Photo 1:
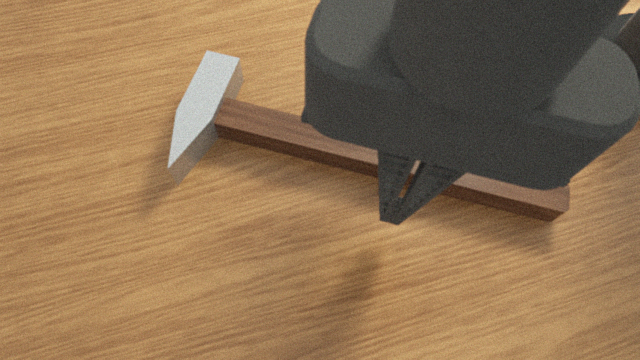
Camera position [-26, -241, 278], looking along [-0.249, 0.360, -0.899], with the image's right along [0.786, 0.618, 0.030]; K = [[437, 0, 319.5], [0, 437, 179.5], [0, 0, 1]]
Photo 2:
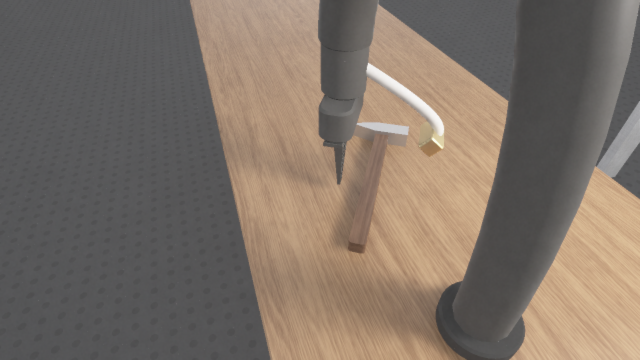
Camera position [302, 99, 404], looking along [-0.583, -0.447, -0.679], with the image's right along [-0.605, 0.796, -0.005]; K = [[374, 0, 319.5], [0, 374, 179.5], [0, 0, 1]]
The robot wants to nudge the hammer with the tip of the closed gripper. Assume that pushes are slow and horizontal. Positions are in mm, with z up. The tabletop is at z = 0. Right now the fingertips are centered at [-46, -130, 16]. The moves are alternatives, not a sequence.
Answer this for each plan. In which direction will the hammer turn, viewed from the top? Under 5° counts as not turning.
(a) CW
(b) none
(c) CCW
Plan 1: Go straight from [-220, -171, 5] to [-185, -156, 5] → c
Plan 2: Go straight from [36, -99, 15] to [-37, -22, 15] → c
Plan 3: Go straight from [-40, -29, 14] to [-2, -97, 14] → a
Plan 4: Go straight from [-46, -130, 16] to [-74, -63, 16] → c
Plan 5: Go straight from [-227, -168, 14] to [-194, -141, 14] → b
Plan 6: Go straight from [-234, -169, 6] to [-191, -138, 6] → b
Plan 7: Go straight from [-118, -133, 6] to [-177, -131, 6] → c
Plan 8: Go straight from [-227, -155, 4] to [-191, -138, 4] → b
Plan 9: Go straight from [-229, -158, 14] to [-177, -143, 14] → c
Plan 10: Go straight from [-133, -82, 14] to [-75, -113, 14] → a
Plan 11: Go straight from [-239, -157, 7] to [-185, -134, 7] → b
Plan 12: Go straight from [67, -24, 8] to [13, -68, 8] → b
